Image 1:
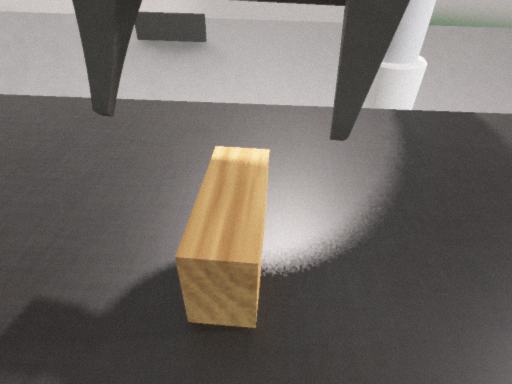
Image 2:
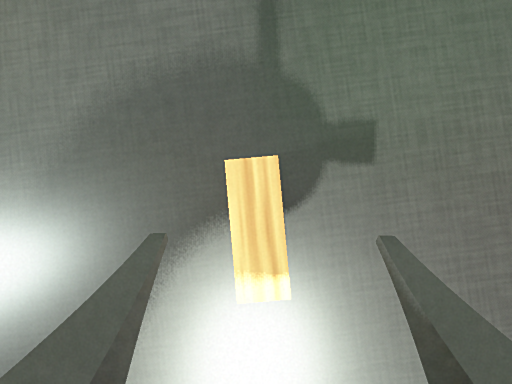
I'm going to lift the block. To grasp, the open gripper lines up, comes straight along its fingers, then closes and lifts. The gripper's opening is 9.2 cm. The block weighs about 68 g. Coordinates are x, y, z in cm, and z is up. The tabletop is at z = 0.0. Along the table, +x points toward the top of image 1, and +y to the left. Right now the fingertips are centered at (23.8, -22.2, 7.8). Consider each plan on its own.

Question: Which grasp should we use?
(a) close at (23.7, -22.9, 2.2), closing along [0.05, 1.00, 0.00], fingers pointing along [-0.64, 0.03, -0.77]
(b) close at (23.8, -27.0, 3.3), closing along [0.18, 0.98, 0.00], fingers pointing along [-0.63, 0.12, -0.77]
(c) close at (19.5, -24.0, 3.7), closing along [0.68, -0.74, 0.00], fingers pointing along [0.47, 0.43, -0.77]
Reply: (a)

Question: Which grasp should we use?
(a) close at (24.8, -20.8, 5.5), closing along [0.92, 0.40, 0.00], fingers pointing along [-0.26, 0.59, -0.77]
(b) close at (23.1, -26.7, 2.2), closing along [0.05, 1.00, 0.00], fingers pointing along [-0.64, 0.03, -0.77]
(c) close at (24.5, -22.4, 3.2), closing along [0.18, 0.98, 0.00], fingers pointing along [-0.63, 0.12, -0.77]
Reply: (c)

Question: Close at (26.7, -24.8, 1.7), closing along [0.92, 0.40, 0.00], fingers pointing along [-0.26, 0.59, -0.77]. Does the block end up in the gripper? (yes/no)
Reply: no

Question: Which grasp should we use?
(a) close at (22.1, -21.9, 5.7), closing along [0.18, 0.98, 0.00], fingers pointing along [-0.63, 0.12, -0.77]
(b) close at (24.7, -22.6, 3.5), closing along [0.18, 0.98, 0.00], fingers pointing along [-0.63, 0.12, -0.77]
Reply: (b)

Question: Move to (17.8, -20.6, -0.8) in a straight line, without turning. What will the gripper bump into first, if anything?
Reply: The block

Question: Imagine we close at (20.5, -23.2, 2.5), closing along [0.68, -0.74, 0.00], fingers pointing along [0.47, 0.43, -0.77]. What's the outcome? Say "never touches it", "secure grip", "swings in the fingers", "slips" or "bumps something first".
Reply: slips

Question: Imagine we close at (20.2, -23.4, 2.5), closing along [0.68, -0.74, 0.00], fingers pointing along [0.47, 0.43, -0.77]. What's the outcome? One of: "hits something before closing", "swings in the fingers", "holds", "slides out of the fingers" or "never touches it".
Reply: slides out of the fingers

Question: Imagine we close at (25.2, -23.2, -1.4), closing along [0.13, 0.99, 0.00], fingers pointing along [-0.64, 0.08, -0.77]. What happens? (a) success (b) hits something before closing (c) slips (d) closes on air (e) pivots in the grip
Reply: b
